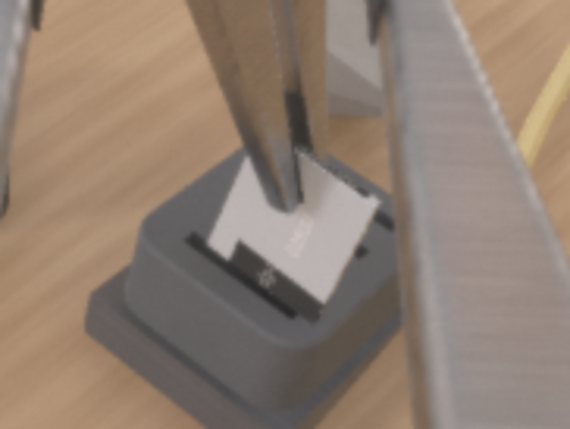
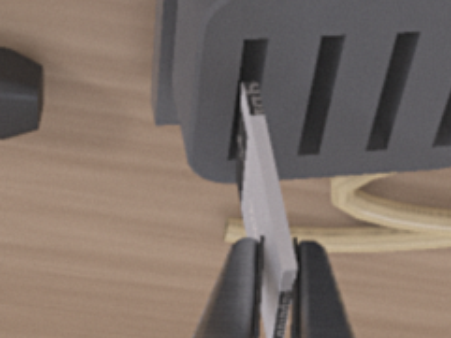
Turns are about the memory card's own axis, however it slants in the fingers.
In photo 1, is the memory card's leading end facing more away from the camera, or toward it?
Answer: away
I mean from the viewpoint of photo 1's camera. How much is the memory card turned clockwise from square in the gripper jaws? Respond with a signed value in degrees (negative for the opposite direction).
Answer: 3
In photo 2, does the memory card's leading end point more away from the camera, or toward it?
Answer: away
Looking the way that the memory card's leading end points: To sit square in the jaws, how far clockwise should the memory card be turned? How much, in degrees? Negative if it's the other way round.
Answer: -3
